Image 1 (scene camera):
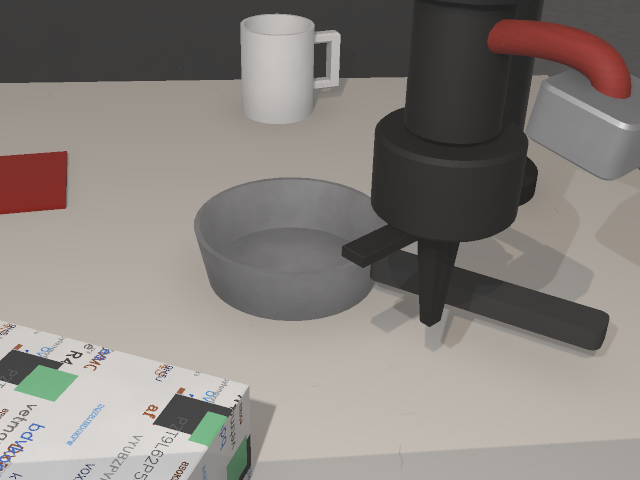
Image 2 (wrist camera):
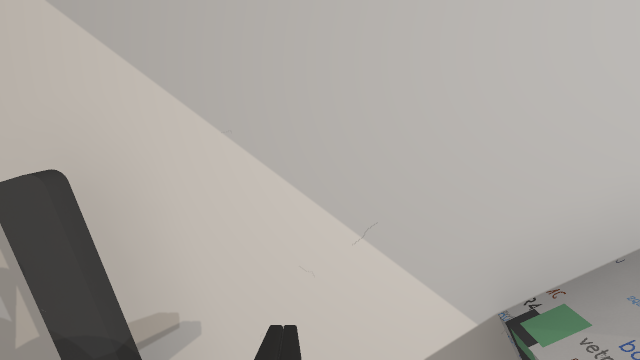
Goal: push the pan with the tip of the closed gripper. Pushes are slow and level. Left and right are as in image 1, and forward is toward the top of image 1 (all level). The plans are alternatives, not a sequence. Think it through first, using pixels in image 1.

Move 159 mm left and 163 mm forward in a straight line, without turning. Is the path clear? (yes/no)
Path of the gripper's tip: (430, 322) to (169, 175)
Height above the table: 60 mm to 60 mm
Nothing is in the way.
Answer: yes

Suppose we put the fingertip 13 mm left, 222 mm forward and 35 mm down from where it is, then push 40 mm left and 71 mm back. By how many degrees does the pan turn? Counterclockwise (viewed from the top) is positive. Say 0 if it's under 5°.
Center of mass: (309, 259)
Path: (376, 186) to (324, 232)
The line of the push goes through the center of mass.
That leaves almost no lever to turn it.
Answer: 0
